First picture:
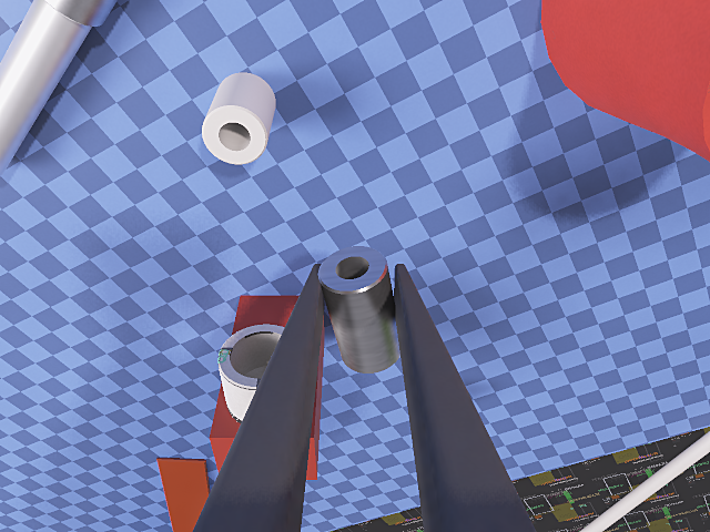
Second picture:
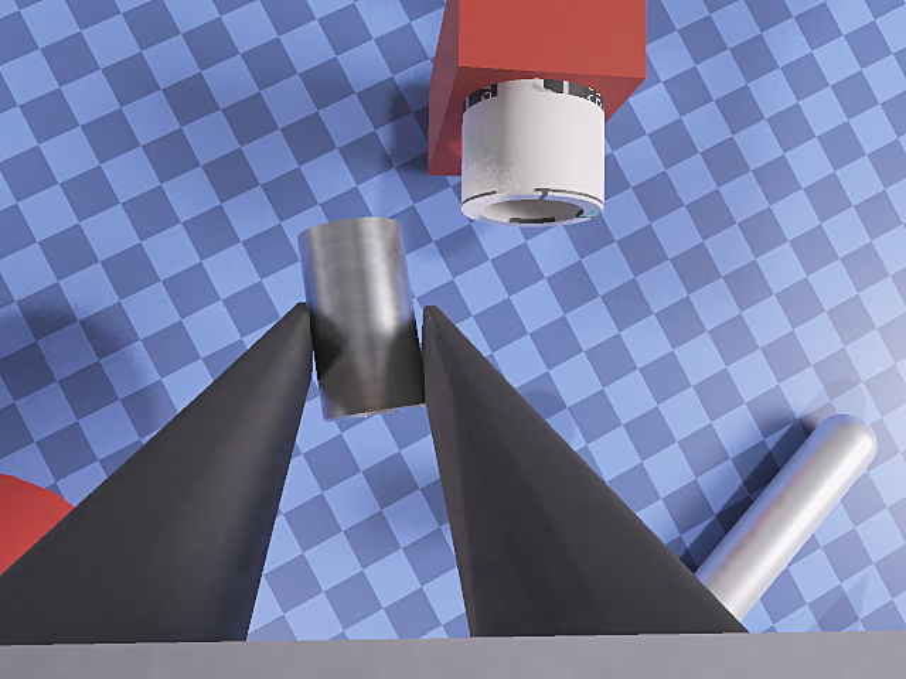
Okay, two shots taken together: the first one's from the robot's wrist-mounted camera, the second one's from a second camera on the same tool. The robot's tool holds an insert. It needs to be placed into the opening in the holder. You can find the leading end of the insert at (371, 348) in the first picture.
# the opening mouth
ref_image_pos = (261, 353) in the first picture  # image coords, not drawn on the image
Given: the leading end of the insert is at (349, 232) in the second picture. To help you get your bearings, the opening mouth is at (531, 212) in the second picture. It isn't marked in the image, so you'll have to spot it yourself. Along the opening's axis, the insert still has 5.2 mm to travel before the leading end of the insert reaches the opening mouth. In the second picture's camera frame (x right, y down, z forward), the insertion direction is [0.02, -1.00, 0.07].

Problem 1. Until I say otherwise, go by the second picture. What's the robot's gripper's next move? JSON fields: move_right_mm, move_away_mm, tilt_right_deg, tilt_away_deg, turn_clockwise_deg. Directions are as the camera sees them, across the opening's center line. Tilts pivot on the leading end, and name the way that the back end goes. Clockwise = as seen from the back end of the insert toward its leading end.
{"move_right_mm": 29.5, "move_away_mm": 5.6, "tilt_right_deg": -10, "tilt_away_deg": 1, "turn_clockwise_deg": 0}
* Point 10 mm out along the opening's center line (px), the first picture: (257, 328)
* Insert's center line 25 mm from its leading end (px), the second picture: (372, 388)
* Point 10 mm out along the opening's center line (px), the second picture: (531, 271)
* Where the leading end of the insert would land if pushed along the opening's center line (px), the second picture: (350, 199)
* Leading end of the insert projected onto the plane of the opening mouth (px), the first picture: (371, 361)
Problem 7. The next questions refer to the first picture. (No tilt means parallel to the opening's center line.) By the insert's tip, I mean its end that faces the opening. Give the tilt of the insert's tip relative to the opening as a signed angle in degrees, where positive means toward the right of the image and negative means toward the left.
+10°
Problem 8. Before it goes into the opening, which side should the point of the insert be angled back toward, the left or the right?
It should be angled back toward the left.
